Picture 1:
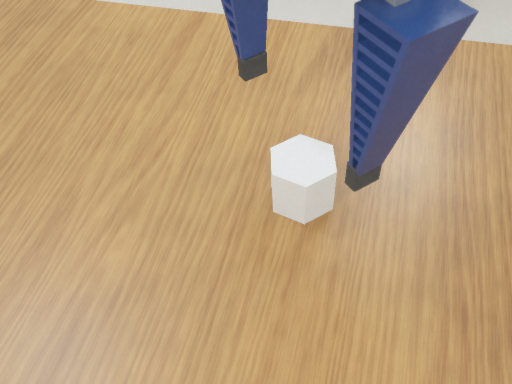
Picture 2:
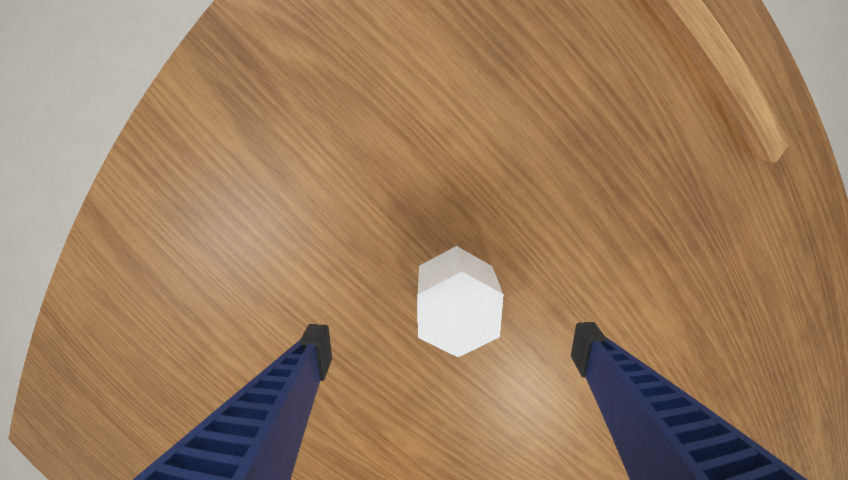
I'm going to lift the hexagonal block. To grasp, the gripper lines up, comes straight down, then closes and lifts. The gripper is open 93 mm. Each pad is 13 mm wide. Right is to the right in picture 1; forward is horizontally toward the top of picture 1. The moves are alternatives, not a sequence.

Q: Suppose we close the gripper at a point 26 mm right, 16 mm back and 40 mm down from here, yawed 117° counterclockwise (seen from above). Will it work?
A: No.

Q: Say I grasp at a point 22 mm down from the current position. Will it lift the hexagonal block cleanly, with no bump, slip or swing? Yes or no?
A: No

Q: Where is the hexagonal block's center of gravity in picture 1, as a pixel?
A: [302, 179]

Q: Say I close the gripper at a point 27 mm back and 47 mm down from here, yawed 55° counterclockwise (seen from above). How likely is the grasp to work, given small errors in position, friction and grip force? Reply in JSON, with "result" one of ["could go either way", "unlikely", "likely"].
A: {"result": "unlikely"}

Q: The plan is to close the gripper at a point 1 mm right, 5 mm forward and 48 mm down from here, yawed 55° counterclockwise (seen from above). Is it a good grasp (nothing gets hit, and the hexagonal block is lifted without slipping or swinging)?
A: Yes

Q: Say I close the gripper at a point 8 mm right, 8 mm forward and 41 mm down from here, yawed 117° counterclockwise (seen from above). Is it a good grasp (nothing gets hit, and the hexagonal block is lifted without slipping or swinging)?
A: Yes.

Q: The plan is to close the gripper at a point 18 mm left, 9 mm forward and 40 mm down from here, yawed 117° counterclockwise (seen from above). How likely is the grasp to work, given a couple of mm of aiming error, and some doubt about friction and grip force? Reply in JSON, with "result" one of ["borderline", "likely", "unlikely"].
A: {"result": "unlikely"}

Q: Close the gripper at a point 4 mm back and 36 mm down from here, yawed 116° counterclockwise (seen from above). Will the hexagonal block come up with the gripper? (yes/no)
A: yes

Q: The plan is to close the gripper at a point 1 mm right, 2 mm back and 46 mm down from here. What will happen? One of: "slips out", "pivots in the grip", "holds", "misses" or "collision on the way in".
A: holds

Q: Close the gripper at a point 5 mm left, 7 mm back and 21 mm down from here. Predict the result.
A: The fingers miss it, and close on air.

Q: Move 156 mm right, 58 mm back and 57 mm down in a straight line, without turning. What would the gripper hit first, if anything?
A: The hammer

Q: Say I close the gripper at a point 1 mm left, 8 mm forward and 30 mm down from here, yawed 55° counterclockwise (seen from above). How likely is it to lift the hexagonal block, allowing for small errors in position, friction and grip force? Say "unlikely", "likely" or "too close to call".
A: likely

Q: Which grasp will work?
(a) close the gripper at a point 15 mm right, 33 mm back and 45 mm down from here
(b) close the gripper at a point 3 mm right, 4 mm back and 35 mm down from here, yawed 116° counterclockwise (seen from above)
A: (b)
